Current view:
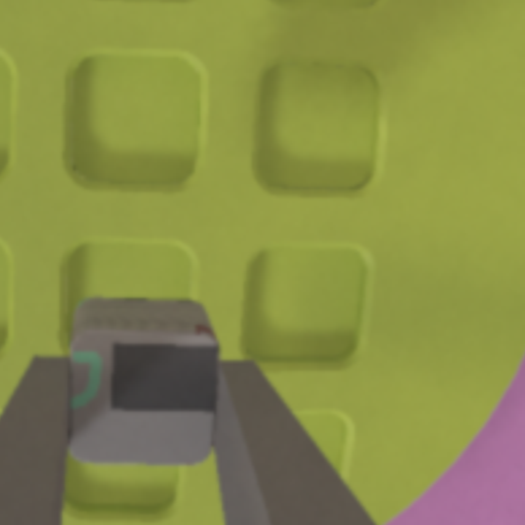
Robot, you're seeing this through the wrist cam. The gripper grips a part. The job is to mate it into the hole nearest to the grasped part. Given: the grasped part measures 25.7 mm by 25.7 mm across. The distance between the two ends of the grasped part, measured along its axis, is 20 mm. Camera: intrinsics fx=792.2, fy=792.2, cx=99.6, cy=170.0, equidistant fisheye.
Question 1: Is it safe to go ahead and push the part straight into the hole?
Yes. It's lined up and straight, so guide it straight in.
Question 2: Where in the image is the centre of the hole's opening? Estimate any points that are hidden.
(128, 305)
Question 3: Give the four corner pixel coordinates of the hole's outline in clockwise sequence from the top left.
(67, 242), (194, 246), (187, 364), (64, 361)
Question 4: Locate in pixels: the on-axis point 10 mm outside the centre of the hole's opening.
(129, 317)
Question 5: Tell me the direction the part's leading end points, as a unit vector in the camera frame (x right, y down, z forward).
[0.01, -0.12, 0.99]
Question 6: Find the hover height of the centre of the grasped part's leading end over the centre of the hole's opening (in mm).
39.5 mm
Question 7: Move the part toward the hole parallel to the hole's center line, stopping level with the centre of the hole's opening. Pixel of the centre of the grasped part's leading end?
(133, 302)
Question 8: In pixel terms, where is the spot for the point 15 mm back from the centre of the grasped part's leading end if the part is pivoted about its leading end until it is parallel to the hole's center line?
(142, 389)
